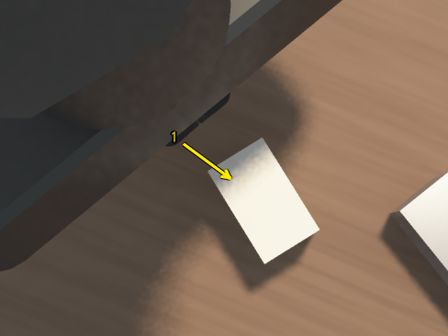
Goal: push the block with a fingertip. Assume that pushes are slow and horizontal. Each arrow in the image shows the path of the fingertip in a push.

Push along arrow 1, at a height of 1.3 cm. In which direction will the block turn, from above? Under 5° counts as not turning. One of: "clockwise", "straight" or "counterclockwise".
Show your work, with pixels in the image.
The push goes from (184, 144) to (229, 177).
In the image, it goes mostly right.
The center of mass is at (265, 202).
The push's line passes through the center of mass.
Pushing right, through the center of mass, slides it with almost no turn.
Answer: straight
